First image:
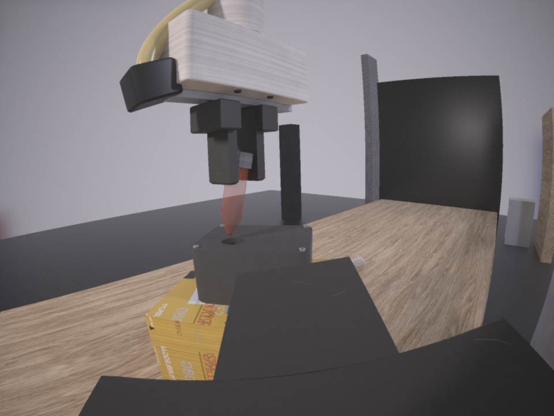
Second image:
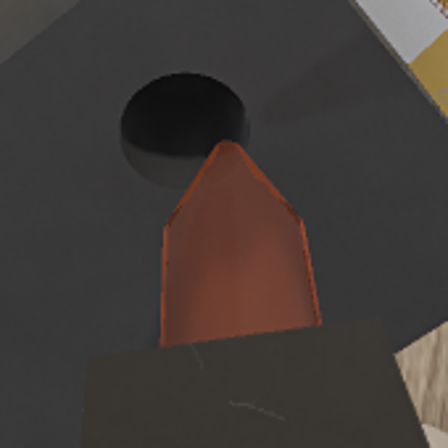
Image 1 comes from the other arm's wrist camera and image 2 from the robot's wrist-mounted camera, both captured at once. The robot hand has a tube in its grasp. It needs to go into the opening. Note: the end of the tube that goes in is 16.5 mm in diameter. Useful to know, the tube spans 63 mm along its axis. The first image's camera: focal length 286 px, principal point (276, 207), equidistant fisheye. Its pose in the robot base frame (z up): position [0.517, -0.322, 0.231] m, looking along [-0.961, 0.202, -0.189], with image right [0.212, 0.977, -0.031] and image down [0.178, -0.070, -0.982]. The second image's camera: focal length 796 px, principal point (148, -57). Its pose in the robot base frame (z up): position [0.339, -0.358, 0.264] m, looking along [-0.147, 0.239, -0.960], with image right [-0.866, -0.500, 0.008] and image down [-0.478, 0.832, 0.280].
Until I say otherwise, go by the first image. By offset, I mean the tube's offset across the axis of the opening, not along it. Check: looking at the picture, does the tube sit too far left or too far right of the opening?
Too far left

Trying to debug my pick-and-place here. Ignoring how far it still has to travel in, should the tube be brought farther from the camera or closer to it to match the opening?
Closer

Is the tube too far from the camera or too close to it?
Too far from the camera, by 5 mm.

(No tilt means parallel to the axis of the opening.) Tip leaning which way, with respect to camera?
Toward the camera.

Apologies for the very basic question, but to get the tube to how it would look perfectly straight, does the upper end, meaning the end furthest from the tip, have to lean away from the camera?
No
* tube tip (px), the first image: (229, 234)
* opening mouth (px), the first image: (232, 241)
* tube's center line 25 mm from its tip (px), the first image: (233, 202)
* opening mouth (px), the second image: (184, 132)
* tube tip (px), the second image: (227, 153)
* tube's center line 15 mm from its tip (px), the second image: (234, 242)
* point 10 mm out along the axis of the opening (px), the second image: (188, 173)
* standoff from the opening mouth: 4 mm
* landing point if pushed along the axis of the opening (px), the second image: (224, 138)
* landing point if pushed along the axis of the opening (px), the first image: (229, 239)
